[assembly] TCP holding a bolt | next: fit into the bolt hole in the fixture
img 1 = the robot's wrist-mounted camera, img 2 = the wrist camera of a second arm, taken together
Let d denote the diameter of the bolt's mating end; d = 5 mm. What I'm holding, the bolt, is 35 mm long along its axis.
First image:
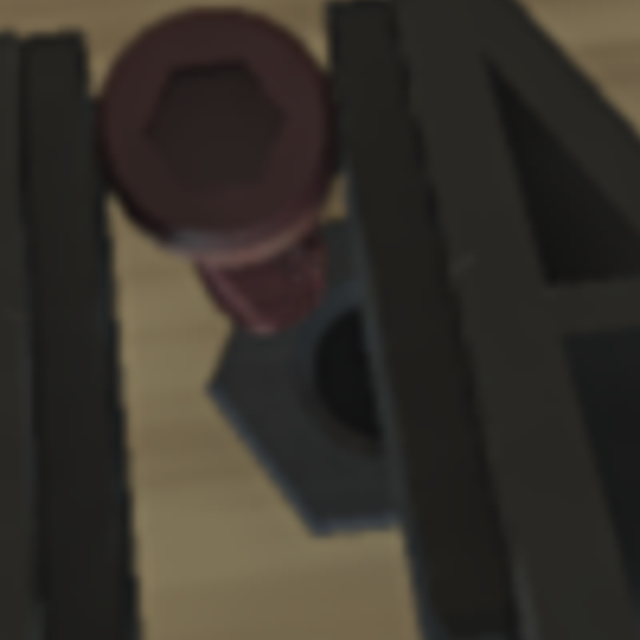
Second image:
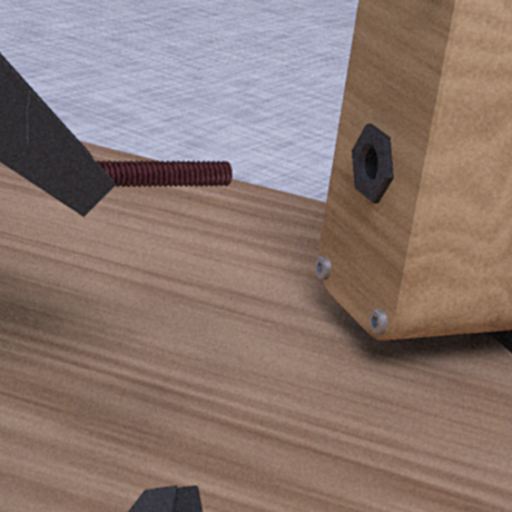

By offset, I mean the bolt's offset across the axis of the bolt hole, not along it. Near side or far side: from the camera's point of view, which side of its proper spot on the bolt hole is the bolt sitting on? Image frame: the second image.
Near side
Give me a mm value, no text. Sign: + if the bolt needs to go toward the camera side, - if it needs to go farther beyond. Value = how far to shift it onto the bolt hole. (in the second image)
-5
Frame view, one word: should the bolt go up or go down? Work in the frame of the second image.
up
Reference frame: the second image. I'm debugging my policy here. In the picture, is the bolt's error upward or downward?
Downward
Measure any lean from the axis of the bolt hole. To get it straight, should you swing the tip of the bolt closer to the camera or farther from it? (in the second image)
closer
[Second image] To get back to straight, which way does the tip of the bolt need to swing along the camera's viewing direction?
Toward the camera
